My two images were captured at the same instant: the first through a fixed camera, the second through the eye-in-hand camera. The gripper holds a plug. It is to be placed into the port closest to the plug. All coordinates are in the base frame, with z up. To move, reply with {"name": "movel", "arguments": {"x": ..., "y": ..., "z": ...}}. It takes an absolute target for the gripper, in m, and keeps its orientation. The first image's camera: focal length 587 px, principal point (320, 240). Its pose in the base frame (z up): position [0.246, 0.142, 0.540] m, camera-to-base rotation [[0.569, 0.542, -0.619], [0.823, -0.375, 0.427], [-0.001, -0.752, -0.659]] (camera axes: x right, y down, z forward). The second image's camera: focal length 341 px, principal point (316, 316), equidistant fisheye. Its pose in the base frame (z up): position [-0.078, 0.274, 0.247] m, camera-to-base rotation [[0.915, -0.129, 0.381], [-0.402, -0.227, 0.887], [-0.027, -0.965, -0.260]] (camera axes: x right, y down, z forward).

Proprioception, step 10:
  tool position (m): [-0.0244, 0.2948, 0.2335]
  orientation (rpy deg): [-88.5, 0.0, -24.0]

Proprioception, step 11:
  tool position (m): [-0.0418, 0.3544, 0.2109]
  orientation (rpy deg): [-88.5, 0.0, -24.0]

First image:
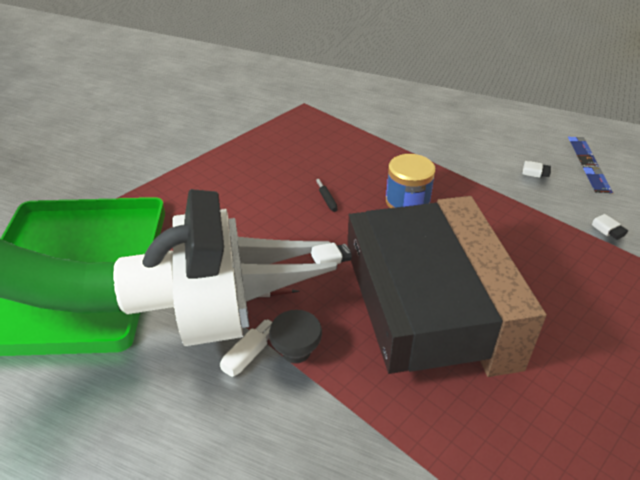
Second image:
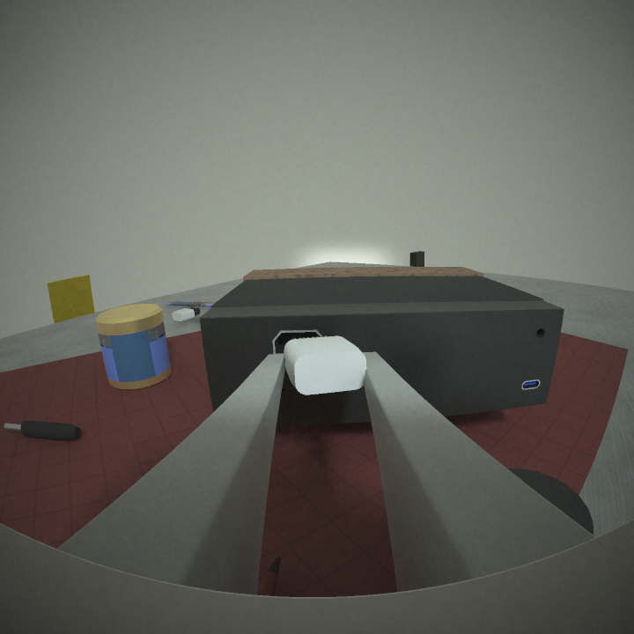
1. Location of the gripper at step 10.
[-0.0244, 0.2948, 0.2335]
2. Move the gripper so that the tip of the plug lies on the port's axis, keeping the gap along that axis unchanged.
{"name": "movel", "arguments": {"x": -0.0456, "y": 0.3561, "z": 0.2095}}
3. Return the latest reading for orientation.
[-88.5, 0.0, -24.0]
